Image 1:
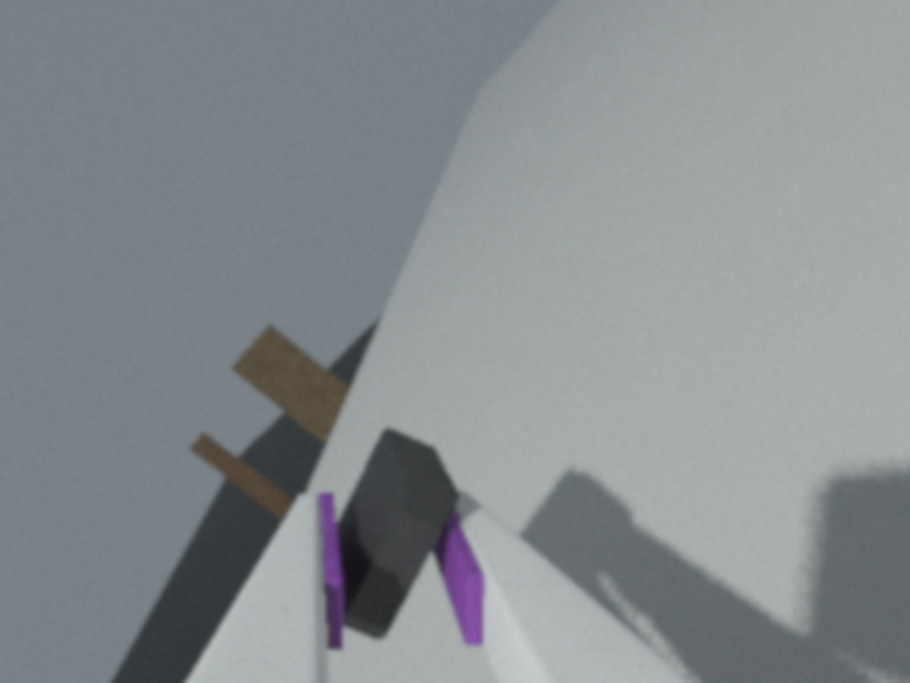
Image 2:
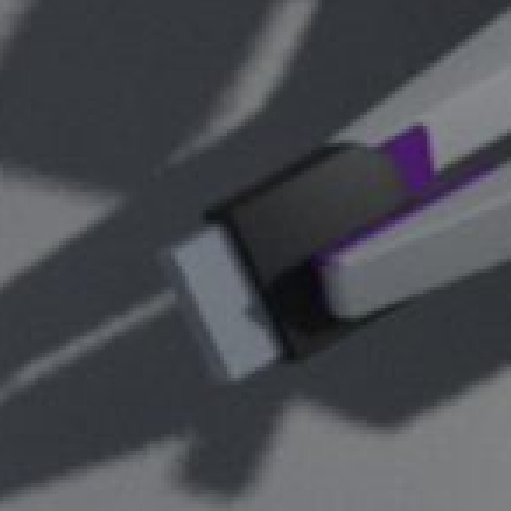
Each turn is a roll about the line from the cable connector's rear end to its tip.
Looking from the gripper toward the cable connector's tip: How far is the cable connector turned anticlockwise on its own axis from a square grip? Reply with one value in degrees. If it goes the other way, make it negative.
-26
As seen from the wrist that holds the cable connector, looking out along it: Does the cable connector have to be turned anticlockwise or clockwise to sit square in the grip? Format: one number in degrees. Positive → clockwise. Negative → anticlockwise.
-26
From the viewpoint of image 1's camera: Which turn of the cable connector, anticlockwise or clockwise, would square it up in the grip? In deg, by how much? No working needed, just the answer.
26 degrees anticlockwise
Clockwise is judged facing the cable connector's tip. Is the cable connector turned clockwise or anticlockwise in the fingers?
anticlockwise
